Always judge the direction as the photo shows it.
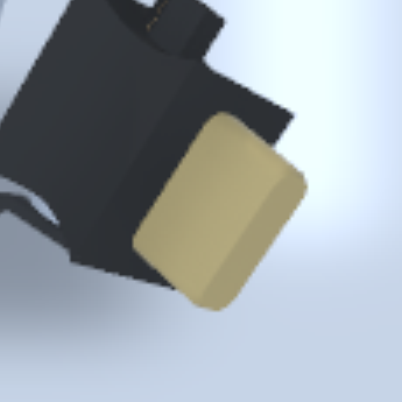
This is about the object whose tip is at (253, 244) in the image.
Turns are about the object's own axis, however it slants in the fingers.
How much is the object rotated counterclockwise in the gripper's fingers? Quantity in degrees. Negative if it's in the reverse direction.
-11
